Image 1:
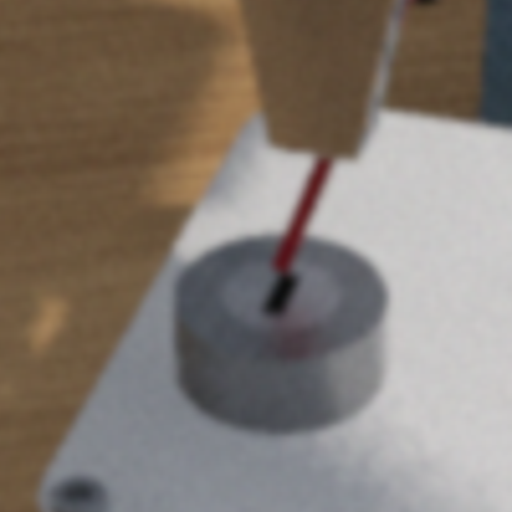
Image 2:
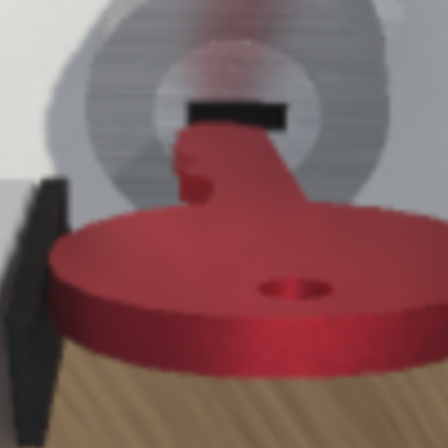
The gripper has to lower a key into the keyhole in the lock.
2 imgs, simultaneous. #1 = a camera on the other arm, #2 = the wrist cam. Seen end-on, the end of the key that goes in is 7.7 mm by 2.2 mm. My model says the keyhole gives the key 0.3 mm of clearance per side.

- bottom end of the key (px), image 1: (281, 265)
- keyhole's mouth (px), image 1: (281, 294)
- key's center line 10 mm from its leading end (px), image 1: (305, 208)
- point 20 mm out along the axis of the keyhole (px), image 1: (281, 149)
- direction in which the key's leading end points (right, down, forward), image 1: [-0.28, 0.61, 0.74]
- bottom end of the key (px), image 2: (212, 136)
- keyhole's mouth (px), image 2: (237, 115)
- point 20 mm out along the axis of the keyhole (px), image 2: (226, 247)
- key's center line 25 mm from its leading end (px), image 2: (243, 205)
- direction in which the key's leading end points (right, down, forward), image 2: [-0.15, -0.31, 0.94]
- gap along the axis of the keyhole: 3 mm
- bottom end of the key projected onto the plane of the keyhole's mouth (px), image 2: (214, 119)
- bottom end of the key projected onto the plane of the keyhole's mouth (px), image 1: (281, 284)
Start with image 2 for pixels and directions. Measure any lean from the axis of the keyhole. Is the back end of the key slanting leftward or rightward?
It slants rightward.
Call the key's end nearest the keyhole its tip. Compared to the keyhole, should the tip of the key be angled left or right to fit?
Right.
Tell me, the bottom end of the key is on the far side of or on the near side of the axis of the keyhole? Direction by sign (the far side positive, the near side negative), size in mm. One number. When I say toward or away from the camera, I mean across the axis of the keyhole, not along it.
1
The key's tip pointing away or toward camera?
away
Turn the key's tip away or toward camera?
toward
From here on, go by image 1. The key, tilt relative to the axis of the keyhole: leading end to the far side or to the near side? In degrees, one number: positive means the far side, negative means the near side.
13
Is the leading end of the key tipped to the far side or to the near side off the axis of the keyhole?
far side
